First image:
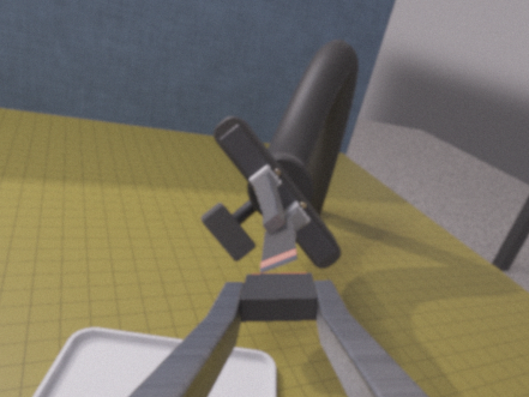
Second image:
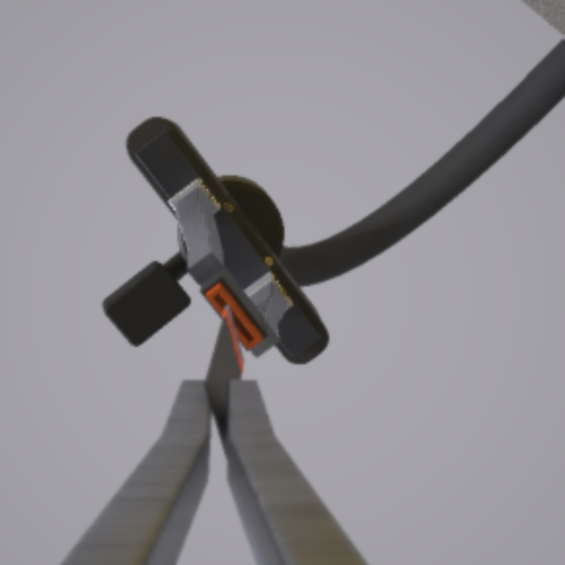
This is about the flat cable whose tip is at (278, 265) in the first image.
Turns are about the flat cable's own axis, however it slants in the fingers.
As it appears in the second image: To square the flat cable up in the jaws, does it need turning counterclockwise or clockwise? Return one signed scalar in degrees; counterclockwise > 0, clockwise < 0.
-15.4

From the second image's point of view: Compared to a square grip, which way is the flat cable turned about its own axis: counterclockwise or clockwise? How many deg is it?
counterclockwise, 15.4°

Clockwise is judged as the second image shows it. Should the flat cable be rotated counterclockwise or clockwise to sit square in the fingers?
clockwise

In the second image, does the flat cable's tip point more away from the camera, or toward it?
away

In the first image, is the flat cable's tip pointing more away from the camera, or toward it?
toward

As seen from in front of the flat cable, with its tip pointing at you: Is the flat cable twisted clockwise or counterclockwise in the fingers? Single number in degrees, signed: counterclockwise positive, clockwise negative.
-15.4
